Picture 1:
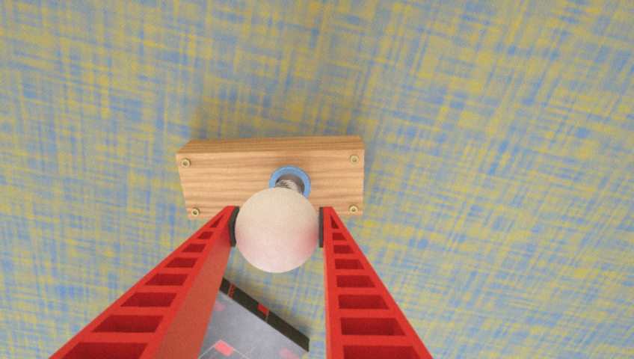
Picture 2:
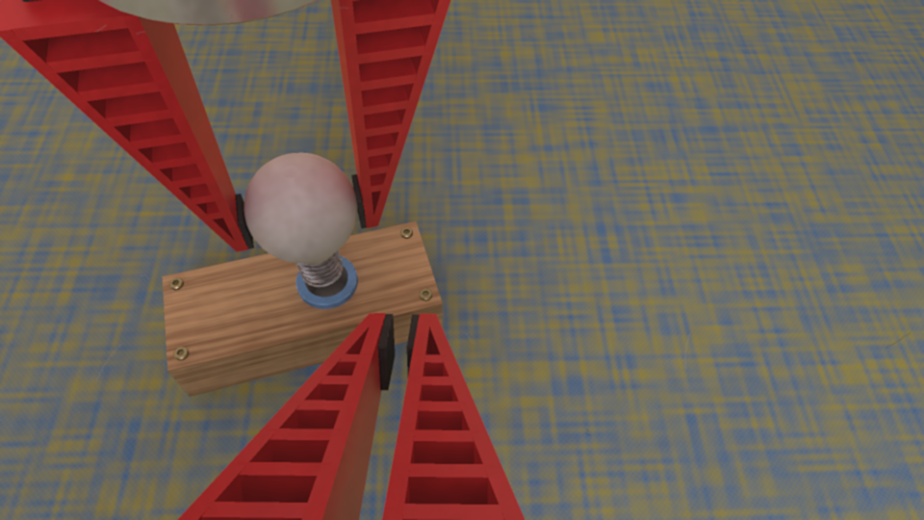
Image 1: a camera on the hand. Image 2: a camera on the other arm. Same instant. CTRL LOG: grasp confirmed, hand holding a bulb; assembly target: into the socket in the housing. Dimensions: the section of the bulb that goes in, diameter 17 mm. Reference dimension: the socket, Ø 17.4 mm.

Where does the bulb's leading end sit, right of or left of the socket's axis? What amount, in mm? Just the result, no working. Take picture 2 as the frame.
left, 1 mm
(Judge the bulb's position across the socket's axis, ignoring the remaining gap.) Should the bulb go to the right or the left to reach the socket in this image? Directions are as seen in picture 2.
The right
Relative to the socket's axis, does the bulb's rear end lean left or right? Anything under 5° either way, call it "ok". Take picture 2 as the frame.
ok
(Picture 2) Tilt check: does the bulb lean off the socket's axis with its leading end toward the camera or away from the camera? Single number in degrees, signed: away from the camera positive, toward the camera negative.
-1.6
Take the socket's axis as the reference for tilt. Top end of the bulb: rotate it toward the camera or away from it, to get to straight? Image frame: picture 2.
Toward
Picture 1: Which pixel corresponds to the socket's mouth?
(289, 187)
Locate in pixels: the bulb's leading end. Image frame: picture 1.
(287, 192)
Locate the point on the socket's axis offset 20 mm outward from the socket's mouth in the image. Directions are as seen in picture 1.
(286, 204)
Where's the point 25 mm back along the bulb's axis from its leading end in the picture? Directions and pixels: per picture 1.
(281, 214)
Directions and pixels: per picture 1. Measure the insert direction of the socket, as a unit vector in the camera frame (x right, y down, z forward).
[0.02, -0.41, 0.91]
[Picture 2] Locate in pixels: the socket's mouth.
(326, 278)
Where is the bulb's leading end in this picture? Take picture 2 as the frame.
(322, 270)
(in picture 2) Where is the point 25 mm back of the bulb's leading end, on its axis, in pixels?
(309, 232)
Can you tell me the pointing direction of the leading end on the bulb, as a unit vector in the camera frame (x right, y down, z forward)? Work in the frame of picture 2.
[0.00, 0.56, 0.83]
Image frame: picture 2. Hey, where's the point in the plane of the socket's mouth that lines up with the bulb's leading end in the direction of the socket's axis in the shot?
(324, 279)
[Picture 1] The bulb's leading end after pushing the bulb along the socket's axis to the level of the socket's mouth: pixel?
(288, 187)
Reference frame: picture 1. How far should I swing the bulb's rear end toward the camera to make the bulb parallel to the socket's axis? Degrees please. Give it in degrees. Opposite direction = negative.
-1.2
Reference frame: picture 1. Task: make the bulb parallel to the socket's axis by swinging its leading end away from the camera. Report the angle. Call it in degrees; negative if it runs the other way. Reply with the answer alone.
-1.2
